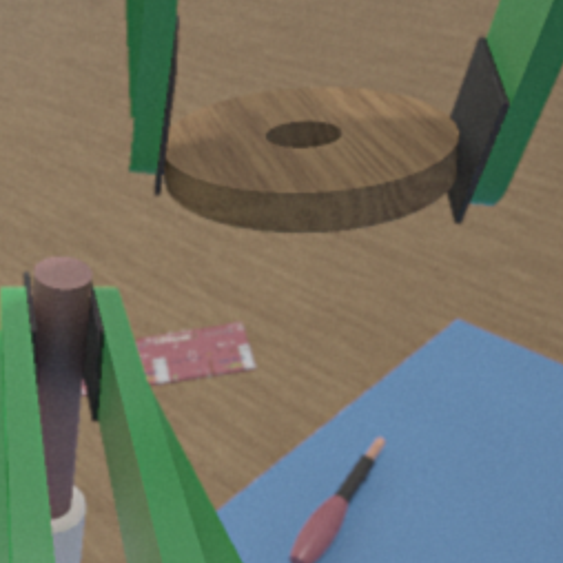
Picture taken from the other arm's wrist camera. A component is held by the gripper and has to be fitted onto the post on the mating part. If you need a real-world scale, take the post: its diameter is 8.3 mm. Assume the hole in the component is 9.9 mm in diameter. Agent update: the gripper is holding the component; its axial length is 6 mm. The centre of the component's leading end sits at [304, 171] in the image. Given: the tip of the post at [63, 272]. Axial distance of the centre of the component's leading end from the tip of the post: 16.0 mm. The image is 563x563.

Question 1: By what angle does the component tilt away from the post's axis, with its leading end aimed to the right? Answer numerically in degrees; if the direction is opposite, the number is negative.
+10

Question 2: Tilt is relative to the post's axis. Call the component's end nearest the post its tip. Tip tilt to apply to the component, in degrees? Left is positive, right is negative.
+10°

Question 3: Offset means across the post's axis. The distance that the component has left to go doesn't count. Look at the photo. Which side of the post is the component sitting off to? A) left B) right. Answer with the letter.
B

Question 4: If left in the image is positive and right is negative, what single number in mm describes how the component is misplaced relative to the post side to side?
-30.8 mm

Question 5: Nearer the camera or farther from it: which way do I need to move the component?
Nearer the camera.

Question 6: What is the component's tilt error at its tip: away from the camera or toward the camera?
The tip is off by 4° toward the camera.

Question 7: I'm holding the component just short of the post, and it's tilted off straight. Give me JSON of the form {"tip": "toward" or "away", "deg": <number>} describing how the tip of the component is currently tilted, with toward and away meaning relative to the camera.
{"tip": "toward", "deg": 4}

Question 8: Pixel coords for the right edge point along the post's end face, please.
[91, 276]

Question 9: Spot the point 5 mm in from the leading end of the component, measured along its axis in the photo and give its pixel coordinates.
[303, 137]

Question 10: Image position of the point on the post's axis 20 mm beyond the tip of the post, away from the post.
[71, 146]

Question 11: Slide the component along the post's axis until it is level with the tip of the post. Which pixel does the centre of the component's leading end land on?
[283, 269]
